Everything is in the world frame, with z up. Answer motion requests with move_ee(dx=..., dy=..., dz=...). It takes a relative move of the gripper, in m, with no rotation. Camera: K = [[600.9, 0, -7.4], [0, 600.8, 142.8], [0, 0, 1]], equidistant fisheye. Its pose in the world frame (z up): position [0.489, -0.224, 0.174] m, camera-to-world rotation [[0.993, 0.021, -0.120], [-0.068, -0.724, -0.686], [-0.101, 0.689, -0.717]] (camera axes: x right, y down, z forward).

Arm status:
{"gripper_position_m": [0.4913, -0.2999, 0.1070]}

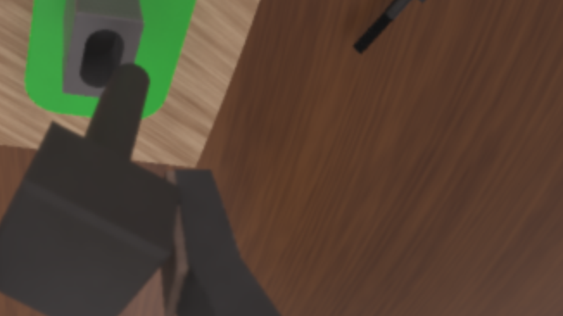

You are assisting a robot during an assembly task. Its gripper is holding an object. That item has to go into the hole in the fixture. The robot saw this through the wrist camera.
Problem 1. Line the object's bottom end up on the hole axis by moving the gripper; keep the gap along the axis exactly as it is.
move_ee(dx=-0.0043, dy=0.0009, dz=0.0000)
